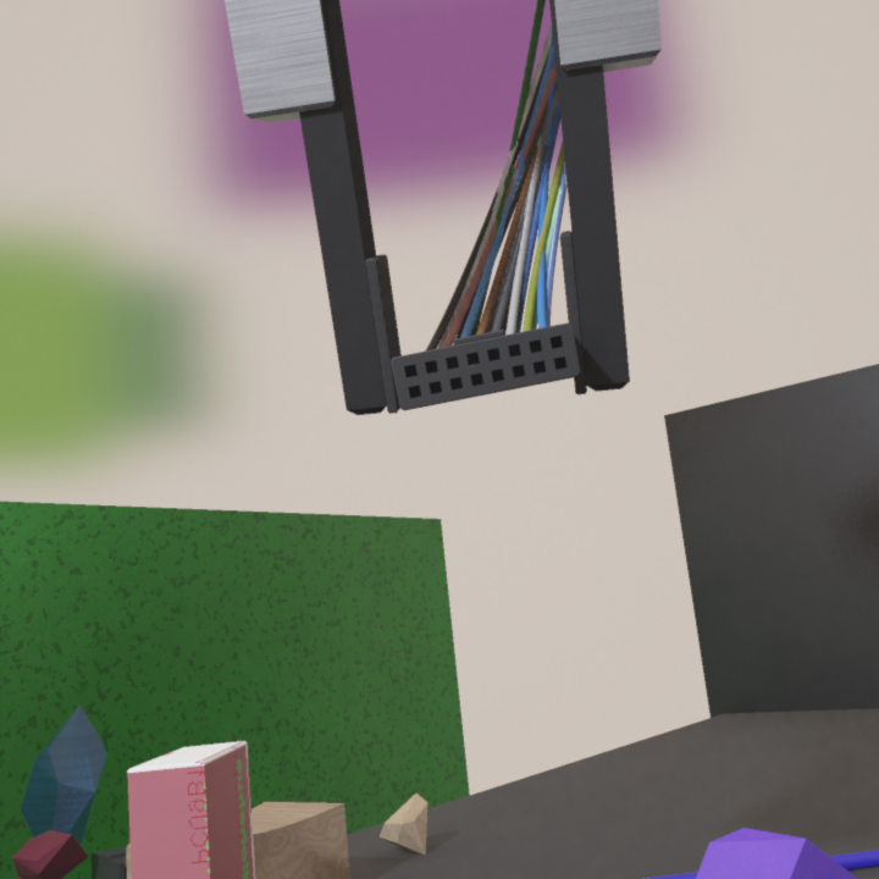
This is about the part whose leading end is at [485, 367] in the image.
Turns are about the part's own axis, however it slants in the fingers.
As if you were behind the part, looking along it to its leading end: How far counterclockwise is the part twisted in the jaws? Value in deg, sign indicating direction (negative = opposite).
-5
